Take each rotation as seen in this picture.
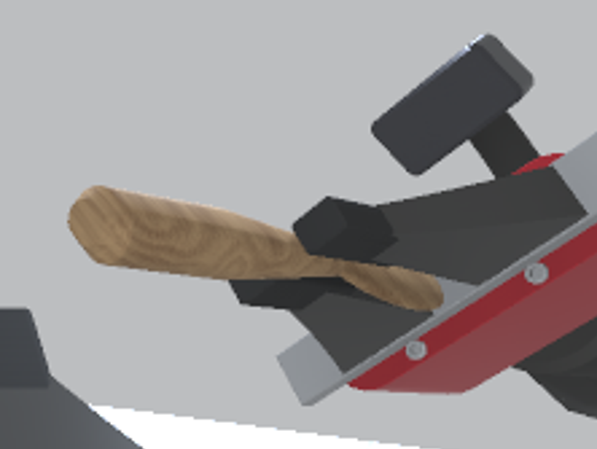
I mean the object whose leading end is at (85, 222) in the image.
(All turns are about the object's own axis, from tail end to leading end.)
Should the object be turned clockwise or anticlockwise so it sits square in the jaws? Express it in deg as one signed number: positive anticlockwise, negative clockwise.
-13
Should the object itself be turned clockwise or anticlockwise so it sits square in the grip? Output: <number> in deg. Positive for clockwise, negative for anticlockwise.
13
